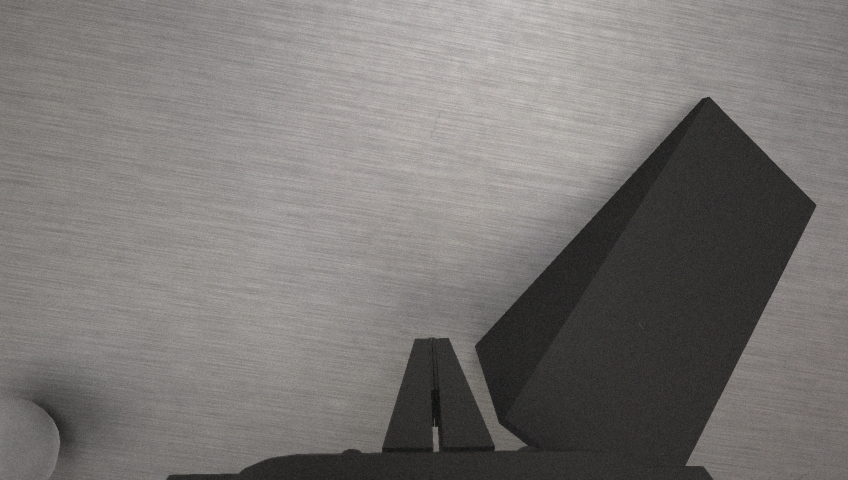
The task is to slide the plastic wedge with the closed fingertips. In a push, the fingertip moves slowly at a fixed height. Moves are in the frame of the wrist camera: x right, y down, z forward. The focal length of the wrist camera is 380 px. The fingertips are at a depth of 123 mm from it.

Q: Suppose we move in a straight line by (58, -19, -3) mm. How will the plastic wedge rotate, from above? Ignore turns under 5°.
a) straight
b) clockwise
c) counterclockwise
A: a

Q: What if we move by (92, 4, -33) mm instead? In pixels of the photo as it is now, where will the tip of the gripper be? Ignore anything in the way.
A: (823, 412)

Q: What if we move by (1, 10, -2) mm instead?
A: (435, 387)
